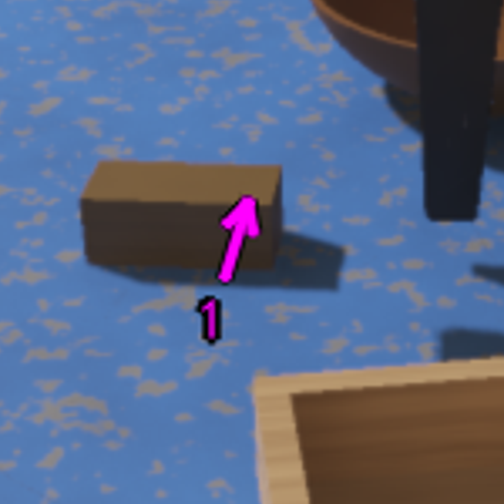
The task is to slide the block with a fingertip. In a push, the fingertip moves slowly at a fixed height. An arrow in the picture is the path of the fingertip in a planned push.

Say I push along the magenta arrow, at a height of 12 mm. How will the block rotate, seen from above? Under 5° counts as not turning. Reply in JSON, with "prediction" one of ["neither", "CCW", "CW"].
{"prediction": "CCW"}
